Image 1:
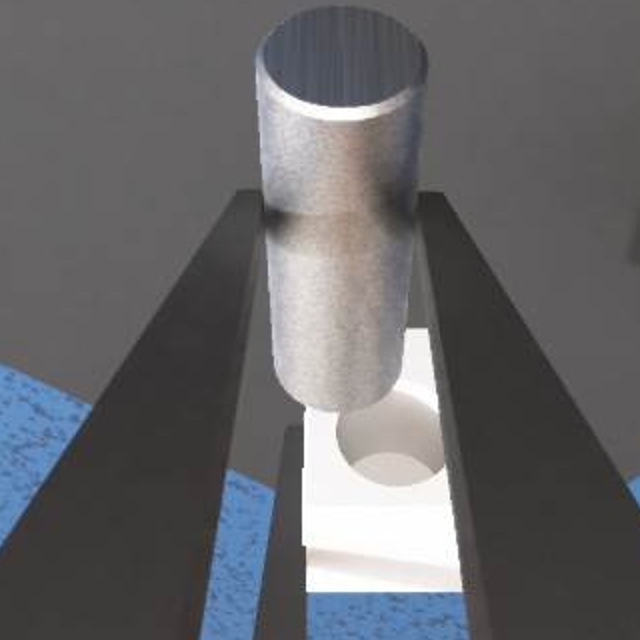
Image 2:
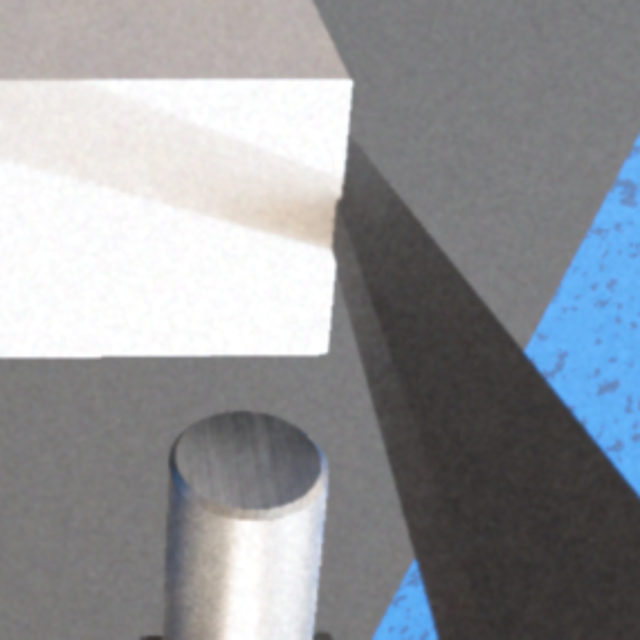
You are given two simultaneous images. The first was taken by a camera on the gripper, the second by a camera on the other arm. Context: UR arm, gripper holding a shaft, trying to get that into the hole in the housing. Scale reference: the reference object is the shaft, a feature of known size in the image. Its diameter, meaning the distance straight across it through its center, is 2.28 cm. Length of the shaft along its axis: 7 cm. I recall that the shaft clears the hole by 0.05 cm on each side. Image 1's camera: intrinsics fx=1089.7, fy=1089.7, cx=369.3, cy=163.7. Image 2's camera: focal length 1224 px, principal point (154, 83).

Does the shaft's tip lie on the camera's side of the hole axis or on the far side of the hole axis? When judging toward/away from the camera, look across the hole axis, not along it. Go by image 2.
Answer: Camera's side

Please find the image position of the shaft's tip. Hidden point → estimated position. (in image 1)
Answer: (338, 360)

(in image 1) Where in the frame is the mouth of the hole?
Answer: (396, 431)

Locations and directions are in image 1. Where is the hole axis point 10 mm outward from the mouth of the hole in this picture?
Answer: (398, 404)

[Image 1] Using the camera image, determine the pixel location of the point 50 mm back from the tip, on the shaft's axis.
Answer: (340, 163)

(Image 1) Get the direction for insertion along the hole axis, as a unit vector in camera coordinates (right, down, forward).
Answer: [-0.03, 0.70, 0.72]

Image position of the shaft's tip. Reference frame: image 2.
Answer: (248, 457)

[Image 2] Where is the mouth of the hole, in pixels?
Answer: (171, 283)

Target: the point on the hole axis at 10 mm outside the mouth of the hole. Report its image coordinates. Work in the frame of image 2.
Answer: (169, 344)

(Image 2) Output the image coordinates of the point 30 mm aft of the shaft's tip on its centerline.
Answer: (238, 614)

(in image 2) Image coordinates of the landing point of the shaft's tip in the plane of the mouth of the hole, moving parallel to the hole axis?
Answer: (259, 291)

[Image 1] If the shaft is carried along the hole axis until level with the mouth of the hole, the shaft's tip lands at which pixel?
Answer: (337, 440)
